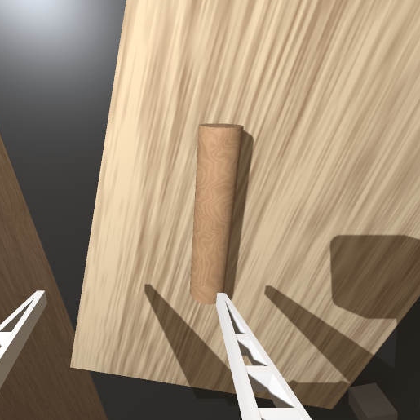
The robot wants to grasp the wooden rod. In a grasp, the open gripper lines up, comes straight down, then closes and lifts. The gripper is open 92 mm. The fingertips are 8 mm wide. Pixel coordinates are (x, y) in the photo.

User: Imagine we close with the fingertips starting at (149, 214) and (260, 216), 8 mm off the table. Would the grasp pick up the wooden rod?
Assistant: Yes.
